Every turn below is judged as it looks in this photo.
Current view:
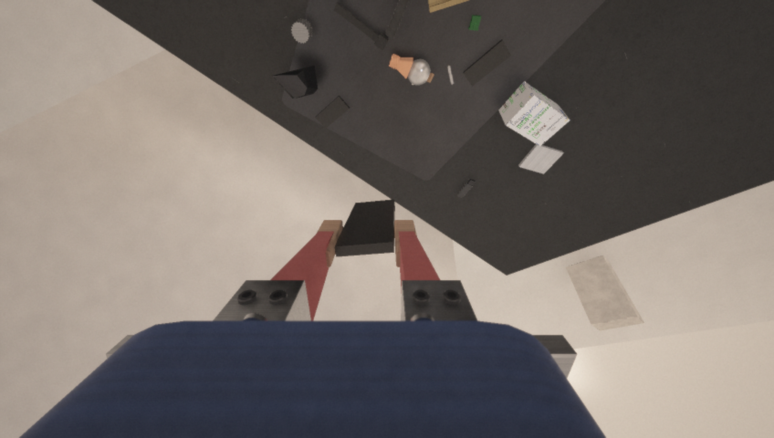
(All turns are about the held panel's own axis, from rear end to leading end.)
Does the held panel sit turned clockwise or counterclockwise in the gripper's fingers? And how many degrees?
6 degrees counterclockwise
